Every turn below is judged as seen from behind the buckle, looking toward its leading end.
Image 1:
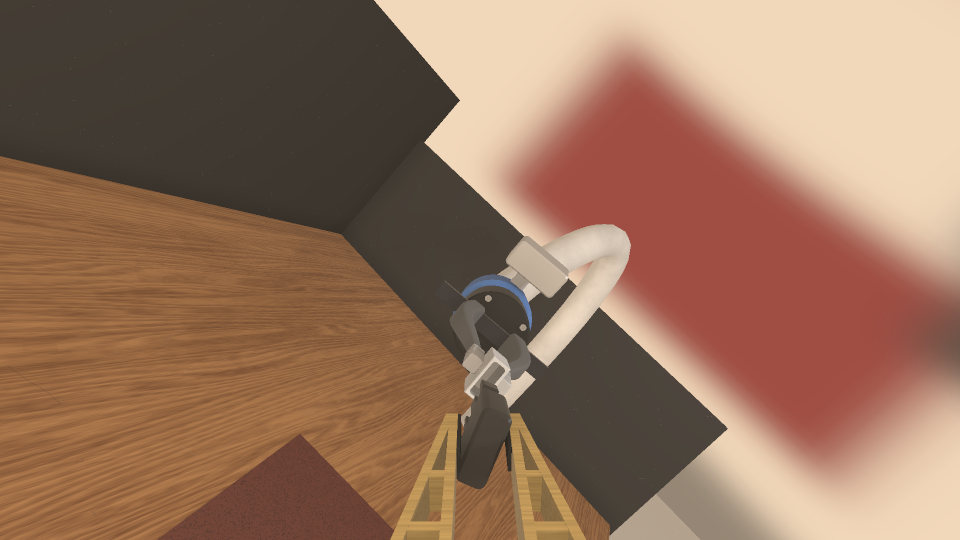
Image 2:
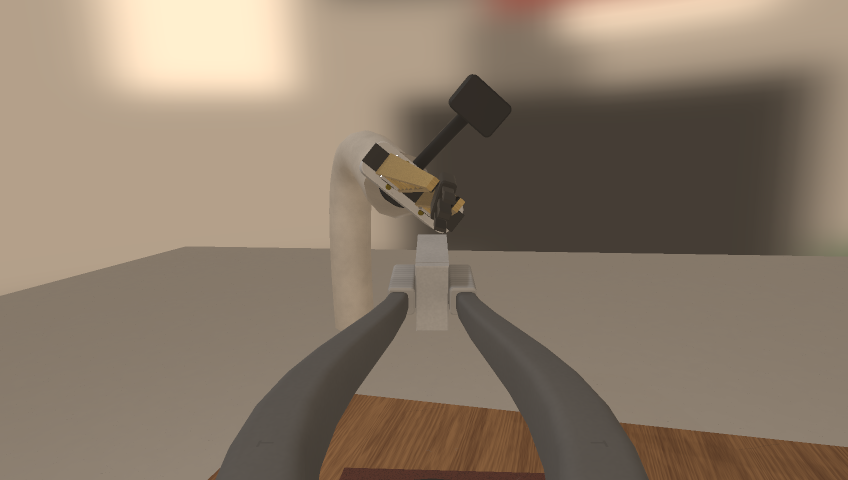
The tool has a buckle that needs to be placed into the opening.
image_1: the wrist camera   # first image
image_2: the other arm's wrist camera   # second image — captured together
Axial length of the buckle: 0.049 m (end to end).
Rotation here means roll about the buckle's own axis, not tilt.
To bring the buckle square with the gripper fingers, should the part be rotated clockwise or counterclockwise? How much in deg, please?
counterclockwise, 23 deg
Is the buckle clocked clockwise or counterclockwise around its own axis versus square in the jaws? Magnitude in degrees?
clockwise, 23 deg
